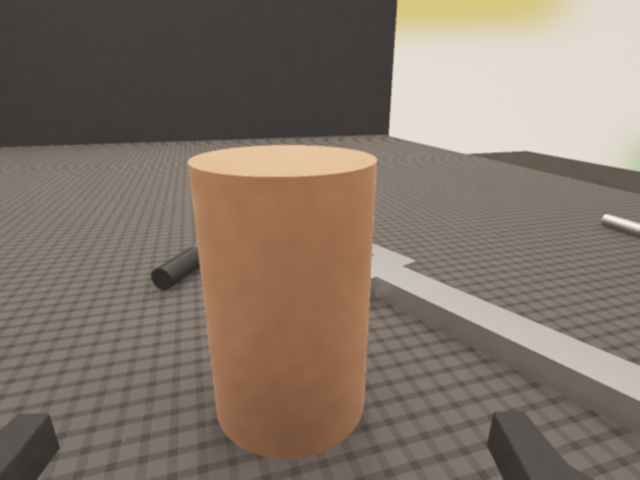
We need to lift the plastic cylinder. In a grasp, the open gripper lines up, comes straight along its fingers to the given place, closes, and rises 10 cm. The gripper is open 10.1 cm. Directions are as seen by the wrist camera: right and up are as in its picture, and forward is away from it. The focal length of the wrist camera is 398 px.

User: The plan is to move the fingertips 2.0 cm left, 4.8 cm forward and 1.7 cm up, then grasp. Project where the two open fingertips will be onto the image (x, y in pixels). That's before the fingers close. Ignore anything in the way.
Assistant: [88, 316] and [374, 315]

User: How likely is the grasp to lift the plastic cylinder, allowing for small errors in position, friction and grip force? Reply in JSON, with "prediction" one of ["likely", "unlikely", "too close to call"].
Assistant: {"prediction": "unlikely"}
